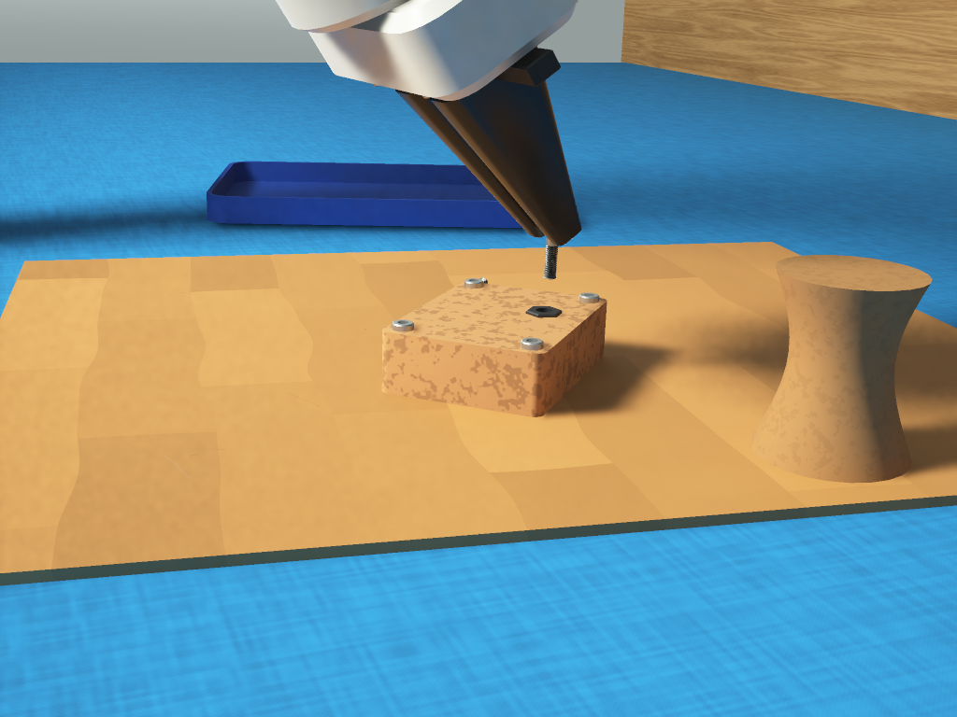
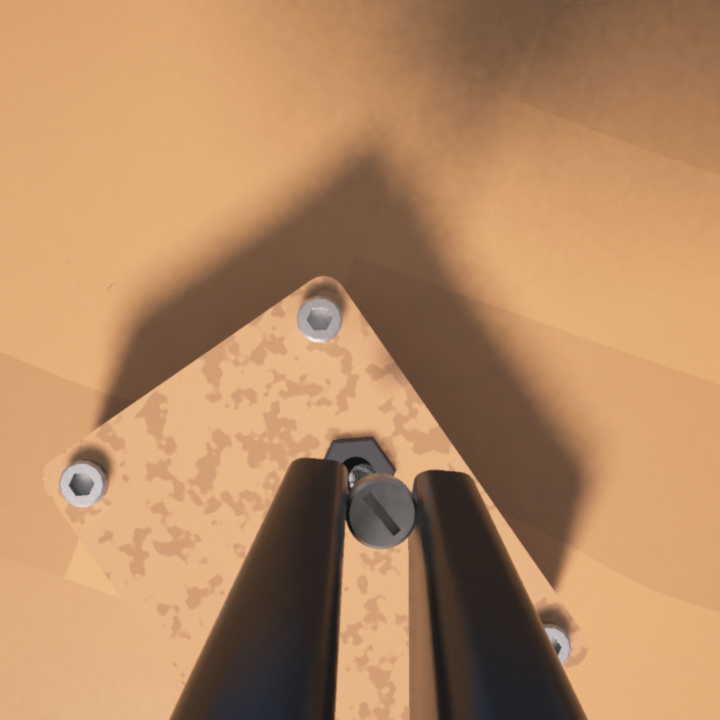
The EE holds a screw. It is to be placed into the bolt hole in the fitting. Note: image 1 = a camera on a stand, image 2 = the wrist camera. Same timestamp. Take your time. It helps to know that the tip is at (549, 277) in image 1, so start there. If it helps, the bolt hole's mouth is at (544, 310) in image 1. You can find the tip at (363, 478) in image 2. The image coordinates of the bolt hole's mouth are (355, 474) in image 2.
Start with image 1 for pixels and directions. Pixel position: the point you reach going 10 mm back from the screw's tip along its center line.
(552, 247)
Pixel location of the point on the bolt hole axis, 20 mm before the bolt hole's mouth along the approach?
(547, 249)
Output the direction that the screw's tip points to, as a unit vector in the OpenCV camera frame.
[-0.05, 0.93, 0.36]
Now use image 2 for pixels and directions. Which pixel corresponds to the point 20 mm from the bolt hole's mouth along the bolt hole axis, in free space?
(360, 500)
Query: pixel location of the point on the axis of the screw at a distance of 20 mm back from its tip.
(380, 511)
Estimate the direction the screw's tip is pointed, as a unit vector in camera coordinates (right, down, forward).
[-0.09, -0.02, 1.00]
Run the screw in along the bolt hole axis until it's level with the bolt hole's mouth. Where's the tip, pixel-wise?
(360, 467)
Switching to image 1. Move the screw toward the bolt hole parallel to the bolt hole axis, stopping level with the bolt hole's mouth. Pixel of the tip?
(548, 310)
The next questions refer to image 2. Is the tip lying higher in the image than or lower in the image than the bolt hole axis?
Higher
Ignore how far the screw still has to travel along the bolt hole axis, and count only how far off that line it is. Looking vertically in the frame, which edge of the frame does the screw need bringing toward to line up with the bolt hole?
The bottom edge
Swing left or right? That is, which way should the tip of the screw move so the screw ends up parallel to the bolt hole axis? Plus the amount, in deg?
Right, 3.2°
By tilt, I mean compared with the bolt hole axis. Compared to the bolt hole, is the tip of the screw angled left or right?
Left.
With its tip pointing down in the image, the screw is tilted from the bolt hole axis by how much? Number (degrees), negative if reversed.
-0.9
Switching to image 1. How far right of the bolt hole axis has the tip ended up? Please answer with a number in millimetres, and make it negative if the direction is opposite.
1.3
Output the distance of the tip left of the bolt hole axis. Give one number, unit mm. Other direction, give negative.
-1.3
